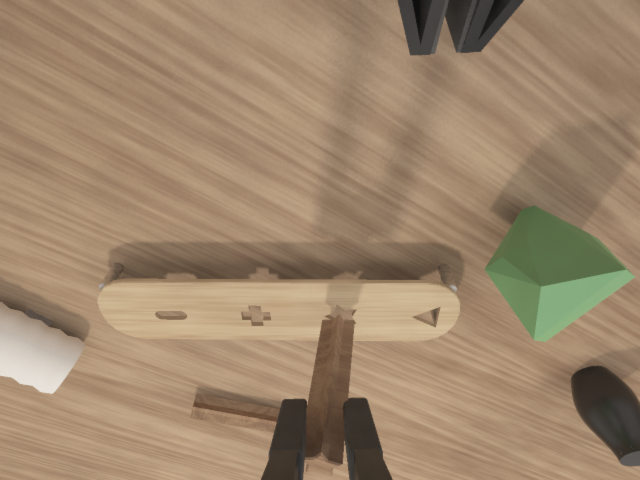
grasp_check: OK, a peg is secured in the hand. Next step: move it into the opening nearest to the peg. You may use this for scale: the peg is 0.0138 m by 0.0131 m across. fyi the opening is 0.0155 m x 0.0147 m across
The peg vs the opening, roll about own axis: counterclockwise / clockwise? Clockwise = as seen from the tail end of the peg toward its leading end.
clockwise
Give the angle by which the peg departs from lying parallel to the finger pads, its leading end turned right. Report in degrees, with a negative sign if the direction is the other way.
8
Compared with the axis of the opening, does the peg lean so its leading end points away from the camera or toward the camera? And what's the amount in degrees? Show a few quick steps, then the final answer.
If it were straight, the peg would be seen about 48° from end-on
It's seen about 46° from end-on
Its tail end leans 48 - 46 = 2° toward the camera, so its leading end points away from the camera
Answer: away, 2°
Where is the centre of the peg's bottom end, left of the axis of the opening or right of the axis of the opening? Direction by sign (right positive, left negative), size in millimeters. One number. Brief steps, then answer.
Leading end at (338, 324), opening at (342, 316)
Gap along the axis ≈ 7.1 mm
Pushed straight in, it lands at (337, 312)
Its miss has a component of 4.1 px left
Scale that way ≈ 2.26 px/mm
Offset = 4.1 / 2.26 = 1.8 mm
Answer: -1.8
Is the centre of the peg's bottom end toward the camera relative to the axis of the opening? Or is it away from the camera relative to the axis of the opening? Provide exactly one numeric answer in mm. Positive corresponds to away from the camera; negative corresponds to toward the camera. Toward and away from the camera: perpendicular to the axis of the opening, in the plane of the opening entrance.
-2.7
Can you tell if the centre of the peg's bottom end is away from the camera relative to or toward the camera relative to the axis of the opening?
toward
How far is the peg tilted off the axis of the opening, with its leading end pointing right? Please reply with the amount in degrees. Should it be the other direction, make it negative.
6
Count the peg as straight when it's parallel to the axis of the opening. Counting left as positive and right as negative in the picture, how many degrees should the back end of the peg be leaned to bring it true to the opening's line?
-6°
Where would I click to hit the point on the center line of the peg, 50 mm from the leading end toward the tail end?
(323, 436)
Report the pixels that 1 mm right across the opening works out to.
2.3
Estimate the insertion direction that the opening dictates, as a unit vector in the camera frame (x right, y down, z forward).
[0.03, -0.60, 0.80]
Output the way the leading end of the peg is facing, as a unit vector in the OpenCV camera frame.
[0.13, -0.56, 0.82]
